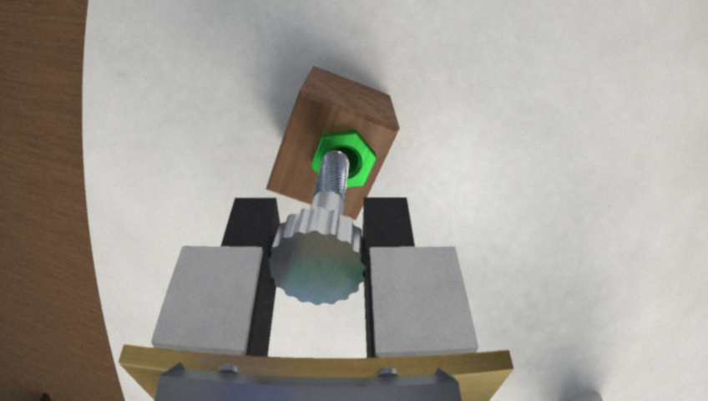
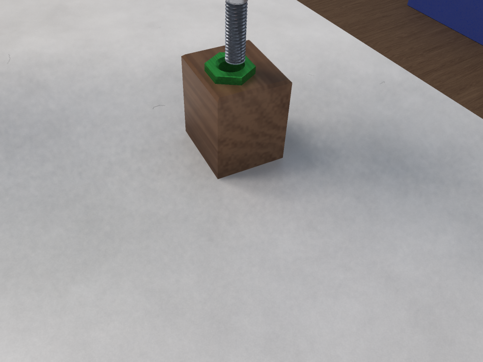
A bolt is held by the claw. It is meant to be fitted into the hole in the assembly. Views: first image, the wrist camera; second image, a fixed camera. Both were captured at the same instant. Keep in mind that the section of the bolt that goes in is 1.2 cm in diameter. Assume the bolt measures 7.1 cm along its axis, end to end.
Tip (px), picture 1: [335, 162]
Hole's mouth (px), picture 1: [343, 162]
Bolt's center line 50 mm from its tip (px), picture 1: [323, 228]
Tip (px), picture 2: [235, 60]
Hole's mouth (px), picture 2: [230, 64]
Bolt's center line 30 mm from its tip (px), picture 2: [236, 9]
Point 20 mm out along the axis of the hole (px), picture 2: [230, 31]
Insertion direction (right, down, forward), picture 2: [-0.03, 0.71, 0.71]
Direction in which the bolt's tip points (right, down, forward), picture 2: [-0.03, 0.74, 0.67]
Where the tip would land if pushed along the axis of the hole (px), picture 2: [234, 62]
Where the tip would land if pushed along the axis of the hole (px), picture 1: [335, 161]

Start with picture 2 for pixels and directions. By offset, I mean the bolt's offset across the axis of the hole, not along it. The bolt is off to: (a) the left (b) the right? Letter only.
b

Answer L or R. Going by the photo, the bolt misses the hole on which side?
R

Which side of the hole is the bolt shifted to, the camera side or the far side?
The far side, 2 mm.

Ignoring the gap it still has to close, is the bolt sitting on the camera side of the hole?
No

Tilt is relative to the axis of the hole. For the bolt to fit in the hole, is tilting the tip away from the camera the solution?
Yes

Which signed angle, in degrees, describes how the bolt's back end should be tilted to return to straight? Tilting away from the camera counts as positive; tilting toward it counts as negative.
-3°
